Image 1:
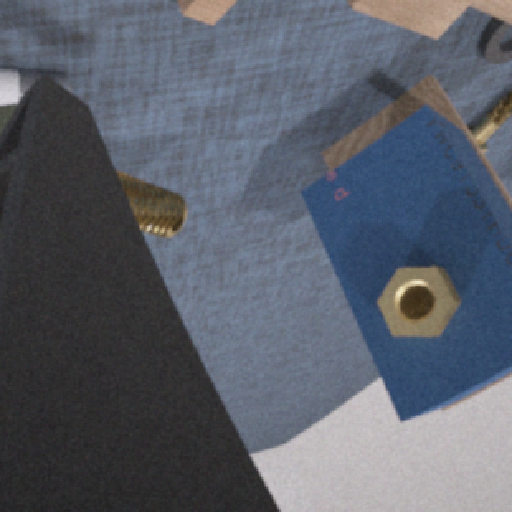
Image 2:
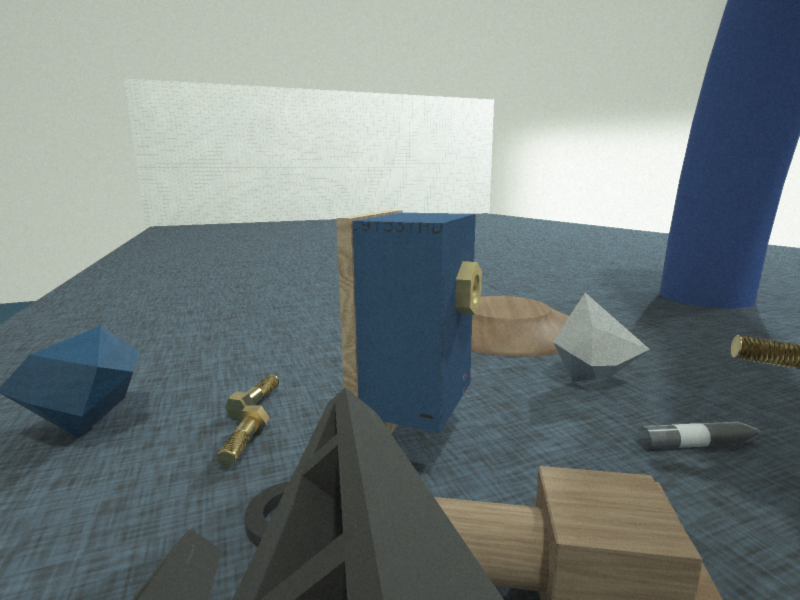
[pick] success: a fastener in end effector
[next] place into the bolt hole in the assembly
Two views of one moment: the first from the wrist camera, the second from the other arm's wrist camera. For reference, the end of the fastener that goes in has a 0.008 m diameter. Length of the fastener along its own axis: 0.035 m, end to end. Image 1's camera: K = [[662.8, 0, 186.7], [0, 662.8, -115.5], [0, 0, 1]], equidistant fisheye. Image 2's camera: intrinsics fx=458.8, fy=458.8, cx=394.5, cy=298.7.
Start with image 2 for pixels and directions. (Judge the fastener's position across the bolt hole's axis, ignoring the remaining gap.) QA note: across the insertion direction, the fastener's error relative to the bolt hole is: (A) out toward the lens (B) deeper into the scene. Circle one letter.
B
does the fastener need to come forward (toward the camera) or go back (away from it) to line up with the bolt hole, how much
forward, 4.8 mm
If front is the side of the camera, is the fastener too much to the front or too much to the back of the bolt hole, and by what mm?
Too much to the back, 4.8 mm.
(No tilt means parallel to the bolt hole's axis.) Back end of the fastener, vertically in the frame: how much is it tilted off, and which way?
4°, down
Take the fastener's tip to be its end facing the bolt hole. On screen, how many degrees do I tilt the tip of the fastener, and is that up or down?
4°, down
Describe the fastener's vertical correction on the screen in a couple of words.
Move it up
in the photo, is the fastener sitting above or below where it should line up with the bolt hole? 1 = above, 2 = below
2
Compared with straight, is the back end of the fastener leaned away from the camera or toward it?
Away from the camera
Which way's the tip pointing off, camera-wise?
Toward the camera.
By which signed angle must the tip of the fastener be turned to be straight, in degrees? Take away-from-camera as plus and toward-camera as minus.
+3°
